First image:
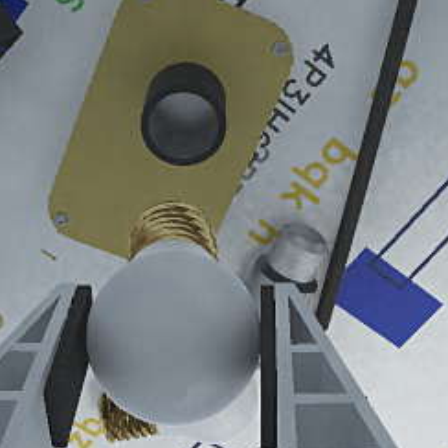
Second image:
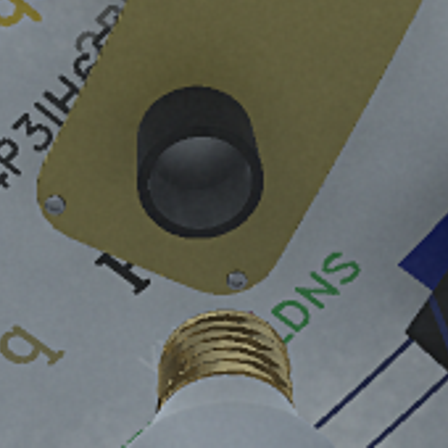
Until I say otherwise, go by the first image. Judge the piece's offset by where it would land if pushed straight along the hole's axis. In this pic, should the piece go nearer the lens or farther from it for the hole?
Nearer

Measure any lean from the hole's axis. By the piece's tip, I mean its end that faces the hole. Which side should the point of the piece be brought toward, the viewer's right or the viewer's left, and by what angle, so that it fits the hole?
The viewer's right, 2°
